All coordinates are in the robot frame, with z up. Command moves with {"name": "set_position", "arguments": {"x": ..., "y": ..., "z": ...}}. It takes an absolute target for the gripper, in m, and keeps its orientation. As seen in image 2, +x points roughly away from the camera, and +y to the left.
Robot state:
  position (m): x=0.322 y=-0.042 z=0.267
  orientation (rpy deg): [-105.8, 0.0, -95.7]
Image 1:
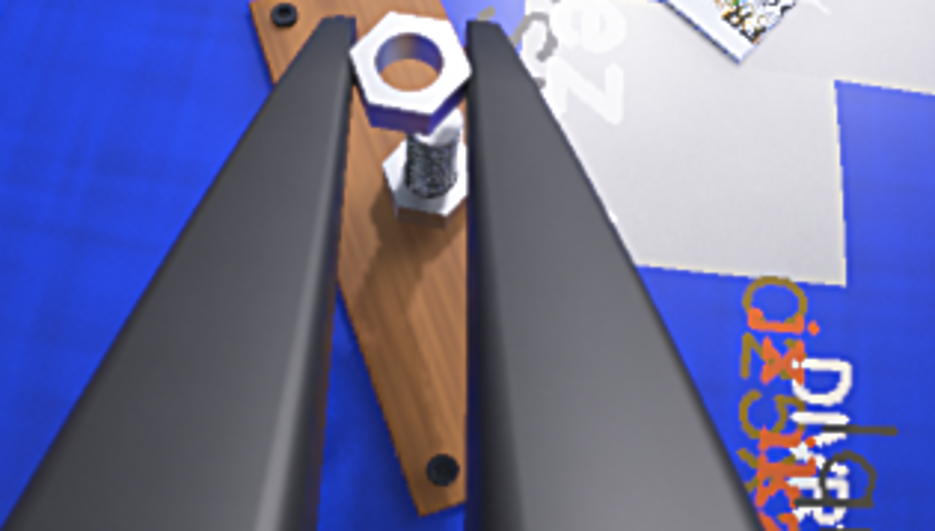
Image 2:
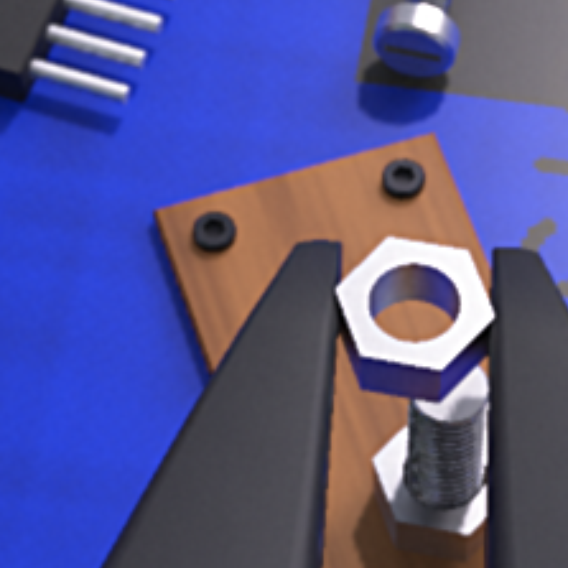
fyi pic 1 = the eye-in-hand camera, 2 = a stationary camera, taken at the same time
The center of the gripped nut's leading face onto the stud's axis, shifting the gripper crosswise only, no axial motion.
{"name": "set_position", "arguments": {"x": 0.322, "y": -0.046, "z": 0.267}}
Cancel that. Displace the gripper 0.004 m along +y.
{"name": "set_position", "arguments": {"x": 0.322, "y": -0.038, "z": 0.267}}
